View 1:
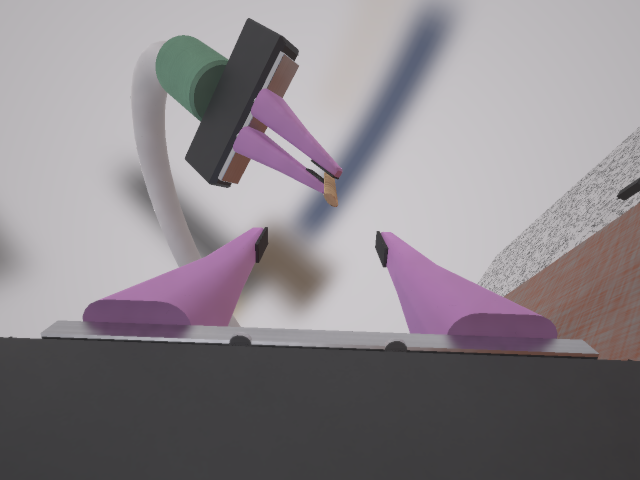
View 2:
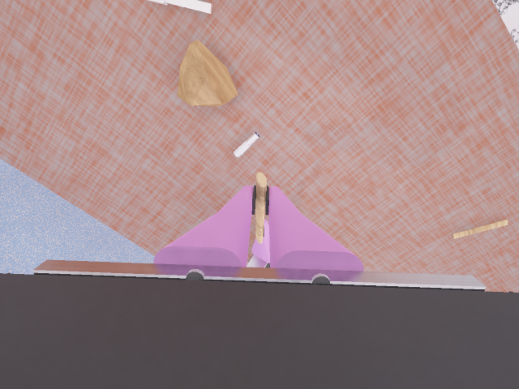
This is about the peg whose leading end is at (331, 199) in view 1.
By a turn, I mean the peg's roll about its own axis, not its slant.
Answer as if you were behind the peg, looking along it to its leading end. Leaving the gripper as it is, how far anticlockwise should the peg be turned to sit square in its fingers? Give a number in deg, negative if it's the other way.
-16

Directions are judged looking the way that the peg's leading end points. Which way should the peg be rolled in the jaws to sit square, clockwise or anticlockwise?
Clockwise

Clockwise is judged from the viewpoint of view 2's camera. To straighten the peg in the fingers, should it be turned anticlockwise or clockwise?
Clockwise
